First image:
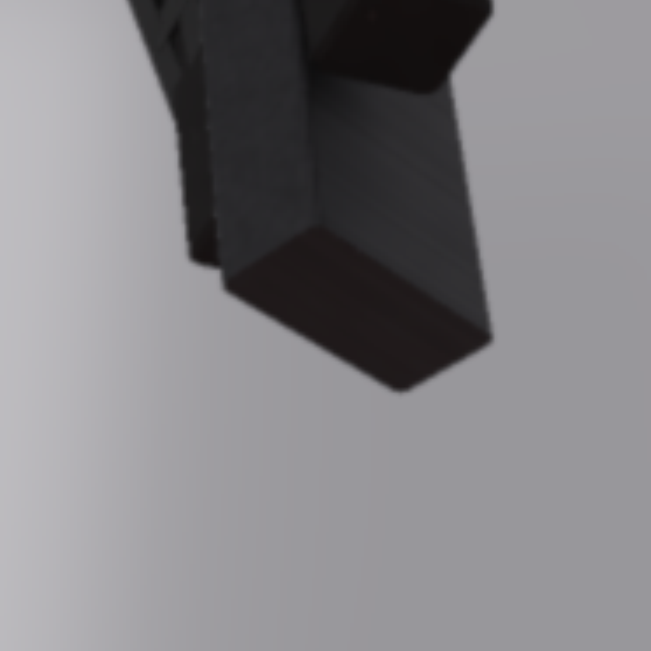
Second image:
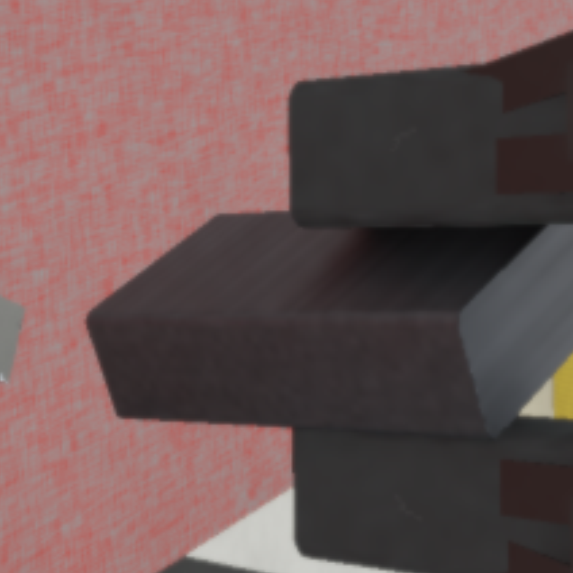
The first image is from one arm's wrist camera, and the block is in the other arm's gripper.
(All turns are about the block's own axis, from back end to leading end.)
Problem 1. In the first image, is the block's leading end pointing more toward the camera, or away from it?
Toward
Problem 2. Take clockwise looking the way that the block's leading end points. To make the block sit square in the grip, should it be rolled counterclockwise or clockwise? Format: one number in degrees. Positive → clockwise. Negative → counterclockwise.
24
